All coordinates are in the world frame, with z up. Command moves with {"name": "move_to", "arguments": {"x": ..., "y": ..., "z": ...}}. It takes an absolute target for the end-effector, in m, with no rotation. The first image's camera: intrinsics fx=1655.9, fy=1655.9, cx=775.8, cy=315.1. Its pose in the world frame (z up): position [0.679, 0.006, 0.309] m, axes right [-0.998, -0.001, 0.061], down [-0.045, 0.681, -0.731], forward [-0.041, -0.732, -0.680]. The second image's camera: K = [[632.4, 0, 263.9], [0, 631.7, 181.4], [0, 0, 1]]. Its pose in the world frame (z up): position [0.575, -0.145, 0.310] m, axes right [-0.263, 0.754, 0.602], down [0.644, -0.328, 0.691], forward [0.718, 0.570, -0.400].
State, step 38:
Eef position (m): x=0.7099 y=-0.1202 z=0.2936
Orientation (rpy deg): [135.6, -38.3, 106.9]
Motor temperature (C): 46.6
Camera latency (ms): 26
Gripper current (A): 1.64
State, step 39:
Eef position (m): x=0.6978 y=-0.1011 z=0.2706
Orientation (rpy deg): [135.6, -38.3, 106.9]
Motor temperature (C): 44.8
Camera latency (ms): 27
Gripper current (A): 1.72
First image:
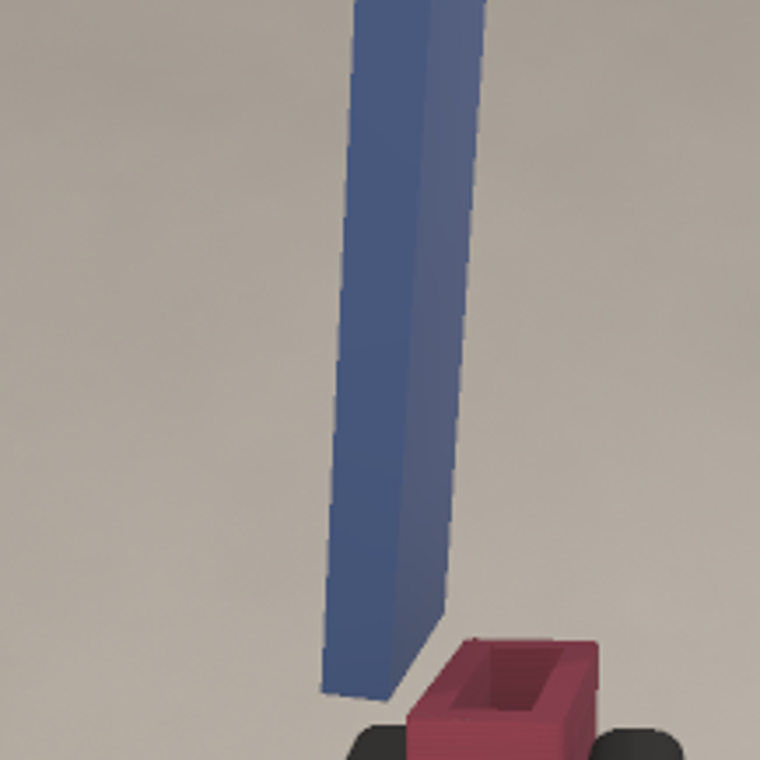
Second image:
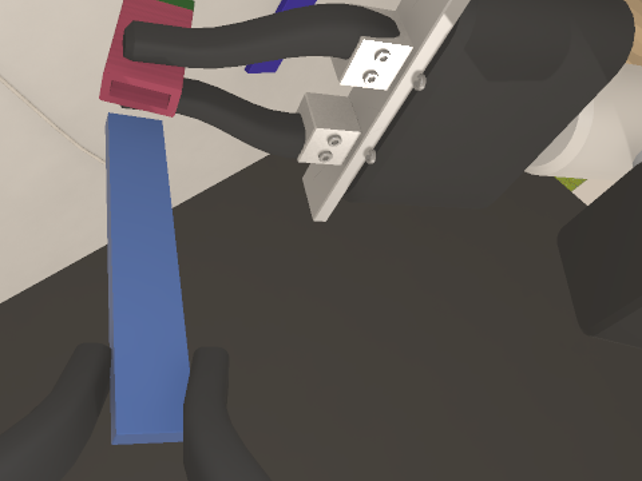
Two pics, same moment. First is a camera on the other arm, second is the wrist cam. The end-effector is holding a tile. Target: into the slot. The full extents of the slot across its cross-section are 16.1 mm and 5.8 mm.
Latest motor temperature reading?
44.8 C
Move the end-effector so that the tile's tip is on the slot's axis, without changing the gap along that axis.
{"name": "move_to", "arguments": {"x": 0.6886, "y": -0.1009, "z": 0.2711}}
